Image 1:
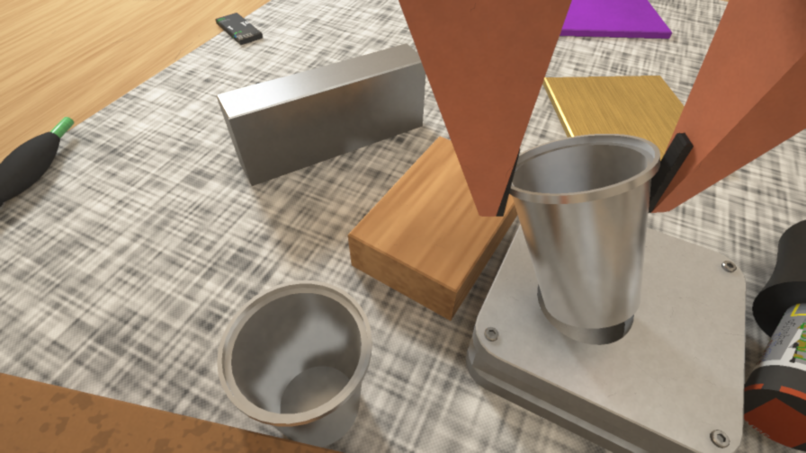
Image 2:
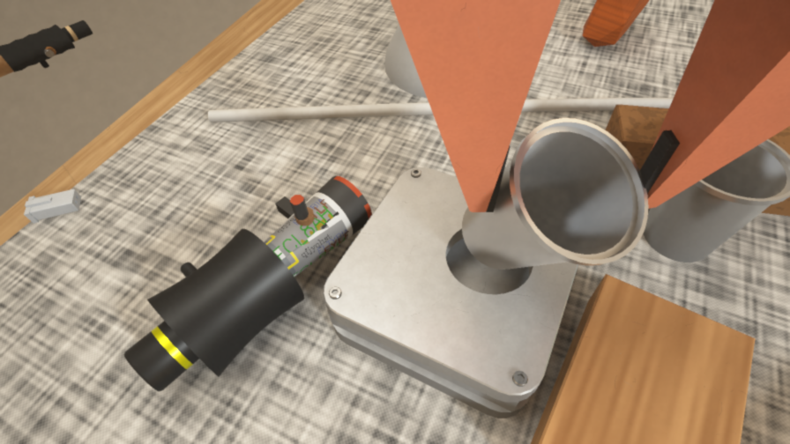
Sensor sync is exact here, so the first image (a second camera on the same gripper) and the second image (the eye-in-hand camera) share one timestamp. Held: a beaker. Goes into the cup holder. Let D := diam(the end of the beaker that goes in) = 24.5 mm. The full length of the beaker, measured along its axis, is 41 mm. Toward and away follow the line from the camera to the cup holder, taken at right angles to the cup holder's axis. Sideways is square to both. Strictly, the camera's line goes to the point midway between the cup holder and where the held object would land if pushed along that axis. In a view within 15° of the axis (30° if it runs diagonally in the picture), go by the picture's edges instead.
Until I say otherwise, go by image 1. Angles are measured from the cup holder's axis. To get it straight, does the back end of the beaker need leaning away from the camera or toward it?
Toward the camera
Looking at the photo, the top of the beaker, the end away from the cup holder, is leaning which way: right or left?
left
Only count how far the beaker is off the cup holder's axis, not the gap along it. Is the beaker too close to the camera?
Yes.
